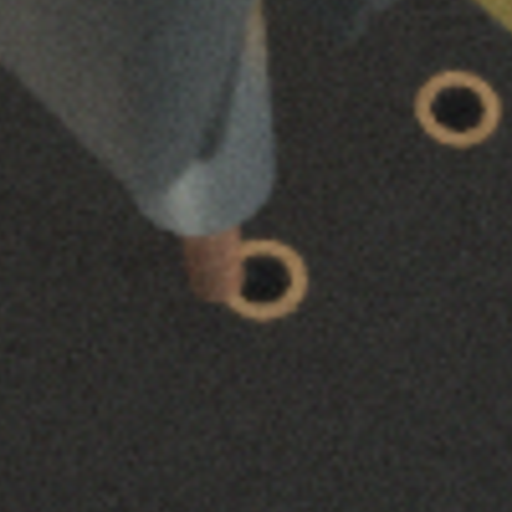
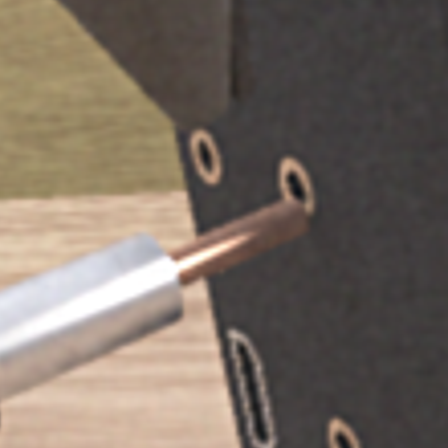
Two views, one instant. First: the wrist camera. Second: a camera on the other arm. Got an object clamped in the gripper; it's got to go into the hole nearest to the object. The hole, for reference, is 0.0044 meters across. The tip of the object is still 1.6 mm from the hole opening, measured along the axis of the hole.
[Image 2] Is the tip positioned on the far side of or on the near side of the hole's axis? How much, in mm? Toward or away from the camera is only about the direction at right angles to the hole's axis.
near side, 2.5 mm
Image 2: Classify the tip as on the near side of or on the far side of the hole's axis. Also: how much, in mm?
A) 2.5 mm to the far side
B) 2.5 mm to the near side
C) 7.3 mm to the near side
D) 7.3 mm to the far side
B
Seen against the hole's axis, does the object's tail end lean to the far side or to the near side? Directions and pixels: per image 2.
near side
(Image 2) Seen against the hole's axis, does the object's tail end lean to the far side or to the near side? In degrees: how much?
near side, 2°
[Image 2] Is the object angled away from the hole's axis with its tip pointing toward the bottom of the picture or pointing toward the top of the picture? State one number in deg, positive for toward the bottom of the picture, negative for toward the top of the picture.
-4
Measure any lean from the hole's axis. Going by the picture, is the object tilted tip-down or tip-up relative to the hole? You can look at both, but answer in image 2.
tip-up
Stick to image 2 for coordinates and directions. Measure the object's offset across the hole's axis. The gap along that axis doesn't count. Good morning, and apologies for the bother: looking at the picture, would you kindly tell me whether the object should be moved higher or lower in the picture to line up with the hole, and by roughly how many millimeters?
Higher, by 2.7 mm
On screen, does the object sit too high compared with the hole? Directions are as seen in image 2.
No
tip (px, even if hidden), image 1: (216, 281)
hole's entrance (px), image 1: (262, 279)
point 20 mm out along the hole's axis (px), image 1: (273, 152)
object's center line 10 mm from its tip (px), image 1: (208, 221)
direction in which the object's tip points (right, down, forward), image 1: [0.15, 0.39, 0.91]
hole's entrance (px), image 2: (296, 188)
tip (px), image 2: (301, 213)
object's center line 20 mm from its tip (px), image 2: (139, 285)
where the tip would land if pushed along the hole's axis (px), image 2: (314, 208)
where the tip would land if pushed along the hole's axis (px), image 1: (216, 290)
